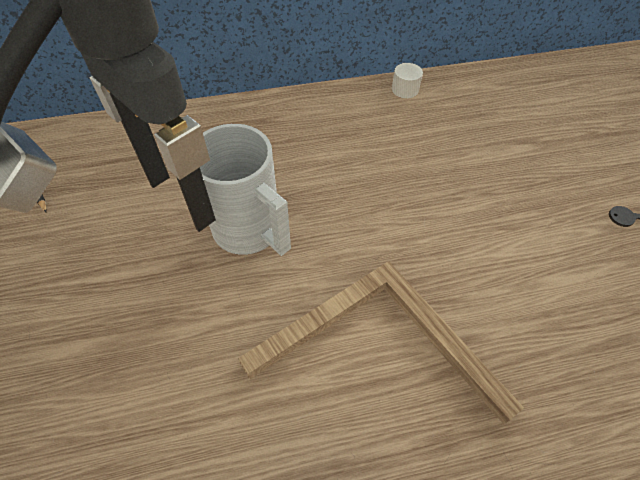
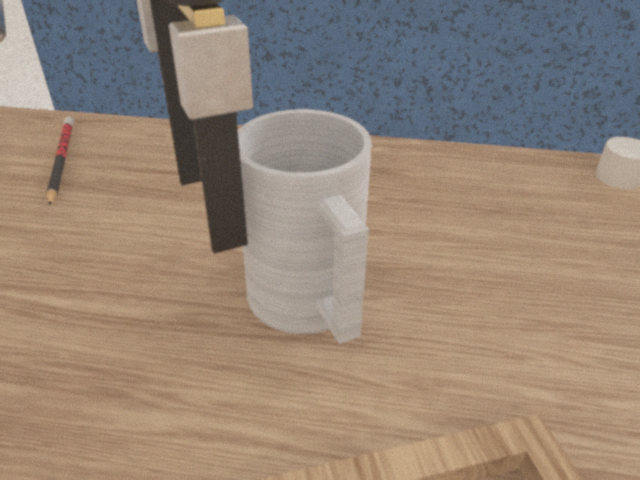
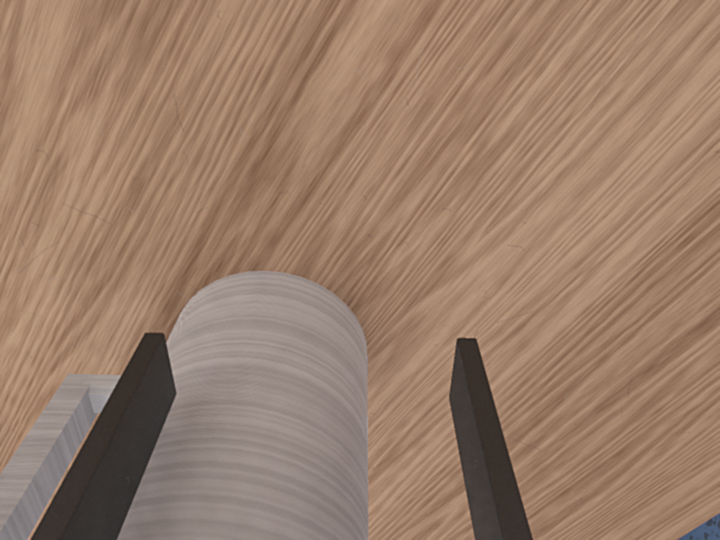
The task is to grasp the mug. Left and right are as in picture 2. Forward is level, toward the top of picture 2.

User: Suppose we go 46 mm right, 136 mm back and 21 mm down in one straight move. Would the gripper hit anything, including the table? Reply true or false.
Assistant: false
